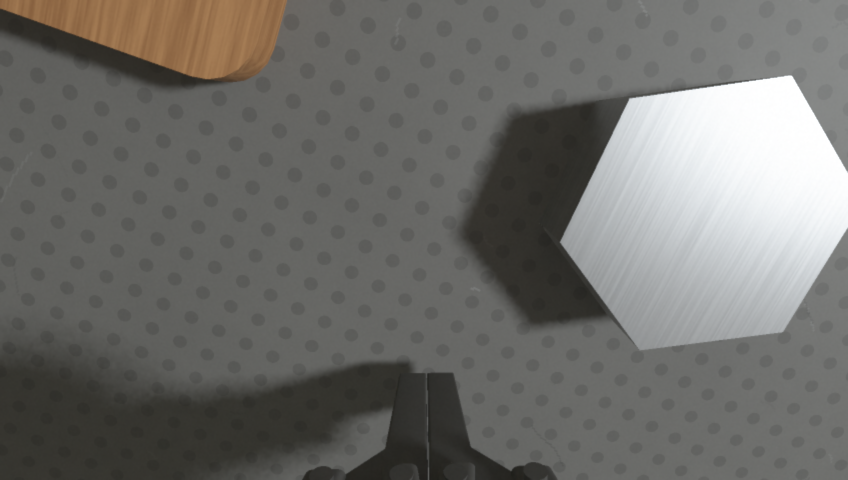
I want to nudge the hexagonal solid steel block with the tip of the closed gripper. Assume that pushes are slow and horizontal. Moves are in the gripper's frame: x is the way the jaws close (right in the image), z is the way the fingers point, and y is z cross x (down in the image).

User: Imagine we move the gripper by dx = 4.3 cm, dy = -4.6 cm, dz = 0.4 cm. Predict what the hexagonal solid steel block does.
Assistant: It slides, and turns clockwise by about 15° (seen from above).
